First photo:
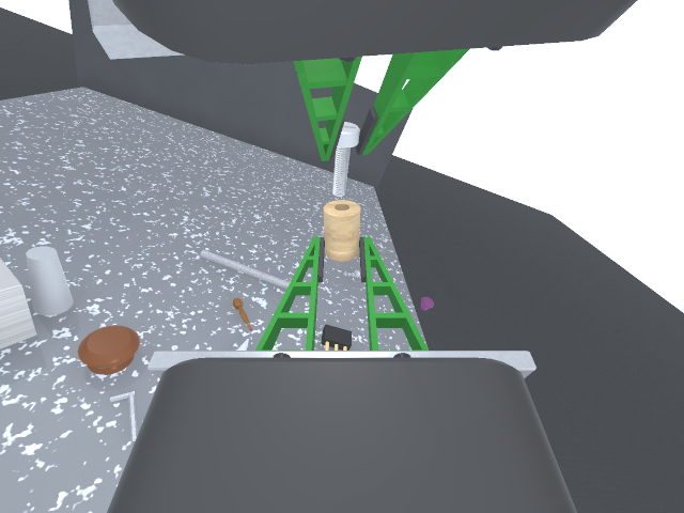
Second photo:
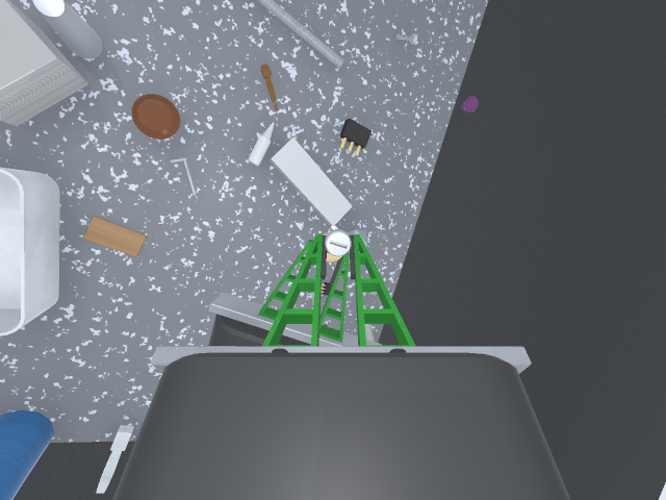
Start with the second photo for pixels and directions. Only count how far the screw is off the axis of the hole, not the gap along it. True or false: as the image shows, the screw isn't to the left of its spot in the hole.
True

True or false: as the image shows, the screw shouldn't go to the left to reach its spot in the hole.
False

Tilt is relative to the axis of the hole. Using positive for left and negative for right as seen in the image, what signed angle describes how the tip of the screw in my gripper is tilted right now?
2.2°

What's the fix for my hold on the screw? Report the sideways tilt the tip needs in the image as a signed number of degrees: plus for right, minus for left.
2.2°

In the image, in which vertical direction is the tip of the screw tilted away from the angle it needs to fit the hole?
Up

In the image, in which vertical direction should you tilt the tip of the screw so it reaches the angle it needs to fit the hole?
Down

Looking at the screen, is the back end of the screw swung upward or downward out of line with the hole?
downward

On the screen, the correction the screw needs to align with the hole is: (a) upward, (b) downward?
(b) downward
